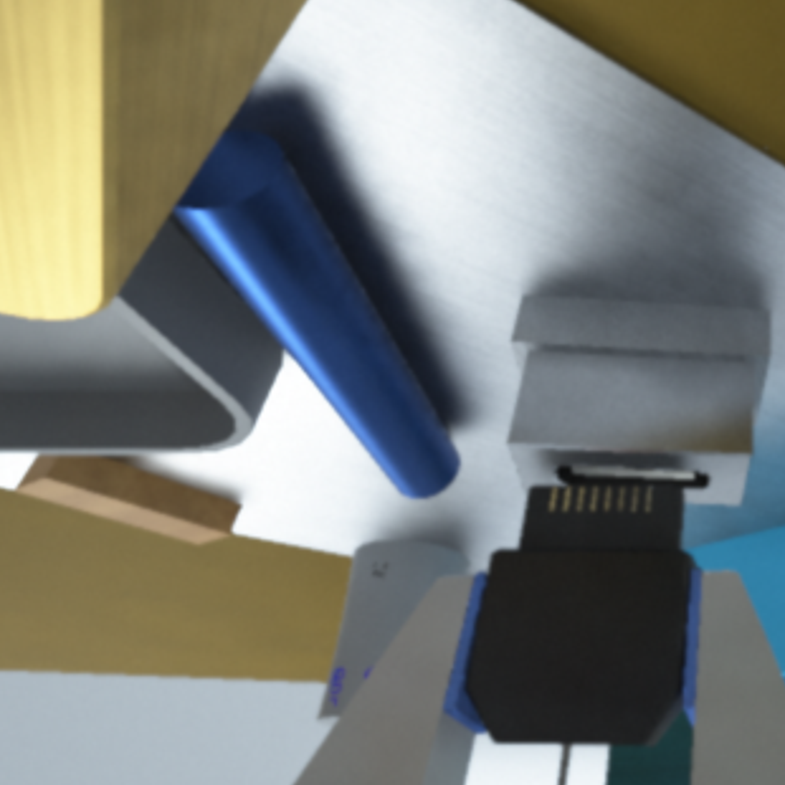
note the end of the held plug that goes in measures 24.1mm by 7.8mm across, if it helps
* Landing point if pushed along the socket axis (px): (610,476)
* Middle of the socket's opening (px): (633,478)
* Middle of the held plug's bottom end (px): (608,491)
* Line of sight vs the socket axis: 68°
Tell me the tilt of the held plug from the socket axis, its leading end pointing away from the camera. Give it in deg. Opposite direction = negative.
-6
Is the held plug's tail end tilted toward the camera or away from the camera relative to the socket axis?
Away
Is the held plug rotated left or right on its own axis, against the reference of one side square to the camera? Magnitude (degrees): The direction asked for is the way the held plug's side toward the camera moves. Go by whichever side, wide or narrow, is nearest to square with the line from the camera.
Left, 13°
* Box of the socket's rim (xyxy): [552, 464, 710, 490]
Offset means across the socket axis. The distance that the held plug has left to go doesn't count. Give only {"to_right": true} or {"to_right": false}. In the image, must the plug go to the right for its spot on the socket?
{"to_right": true}
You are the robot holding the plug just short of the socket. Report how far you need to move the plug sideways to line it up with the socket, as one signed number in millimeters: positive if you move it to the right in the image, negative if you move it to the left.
+3.7 mm
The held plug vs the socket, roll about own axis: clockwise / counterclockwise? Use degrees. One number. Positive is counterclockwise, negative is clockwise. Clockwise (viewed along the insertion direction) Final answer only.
7
